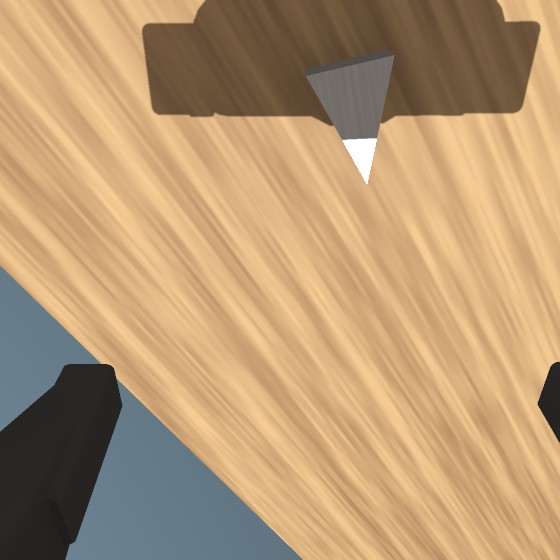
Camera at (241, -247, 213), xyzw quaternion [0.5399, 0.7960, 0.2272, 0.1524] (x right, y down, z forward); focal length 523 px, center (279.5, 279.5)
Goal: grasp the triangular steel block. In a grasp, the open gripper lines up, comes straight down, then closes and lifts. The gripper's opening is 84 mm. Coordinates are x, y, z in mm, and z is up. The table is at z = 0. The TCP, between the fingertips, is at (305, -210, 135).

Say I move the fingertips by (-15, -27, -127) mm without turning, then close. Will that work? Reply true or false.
false

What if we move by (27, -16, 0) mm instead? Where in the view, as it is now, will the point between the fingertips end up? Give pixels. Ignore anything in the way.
(213, 451)

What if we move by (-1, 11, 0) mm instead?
(383, 397)

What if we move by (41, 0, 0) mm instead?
(259, 503)
